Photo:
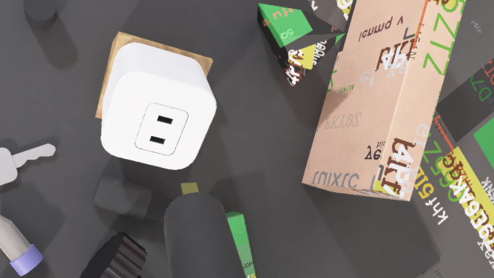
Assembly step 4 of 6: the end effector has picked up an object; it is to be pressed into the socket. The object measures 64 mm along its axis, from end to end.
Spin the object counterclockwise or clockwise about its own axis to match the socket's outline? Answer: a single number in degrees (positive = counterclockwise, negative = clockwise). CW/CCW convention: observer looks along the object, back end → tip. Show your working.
Across its tip, its midline runs from (180, 196) to (195, 196)
Matched to the socket, that would run from (180, 194) to (194, 198)
So it's rolled about 18° counterclockwise
Answer: -18

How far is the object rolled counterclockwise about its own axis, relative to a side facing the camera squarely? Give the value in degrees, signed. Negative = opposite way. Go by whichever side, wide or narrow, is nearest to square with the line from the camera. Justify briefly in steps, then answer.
Across its tip, its midline runs from (180, 196) to (195, 196)
Square to the camera, that would run from (180, 198) to (195, 194)
So it's rolled about 13° clockwise
Answer: -13

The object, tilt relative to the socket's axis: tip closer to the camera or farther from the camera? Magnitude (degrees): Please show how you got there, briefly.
Tip at (187, 196)
30 mm back along its center line: (198, 245)
If it were straight, that would be at (198, 245)
The difference has a component of 0.5 px farther from the camera
At about 2.04 px/mm, that's 0.5 / 2.04 = 0.2 mm
Its back end leans asin(0.2 / 30) = 0° that way
Answer: 0°

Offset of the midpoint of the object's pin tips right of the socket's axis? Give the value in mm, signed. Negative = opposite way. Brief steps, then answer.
Tip at (187, 196), socket at (161, 130)
Gap along the axis ≈ 66.2 mm
Pushed straight in, it lands at (171, 123)
Its miss has a component of 11.6 px right
Scale that way ≈ 1.87 px/mm
Offset = 11.6 / 1.87 = 6.2 mm
Answer: 6.2

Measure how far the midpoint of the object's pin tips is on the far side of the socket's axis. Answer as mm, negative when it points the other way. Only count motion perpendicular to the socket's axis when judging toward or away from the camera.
-2.8

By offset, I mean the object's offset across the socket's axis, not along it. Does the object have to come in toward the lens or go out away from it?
out

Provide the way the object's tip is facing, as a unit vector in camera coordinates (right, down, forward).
[-0.04, -0.56, 0.83]
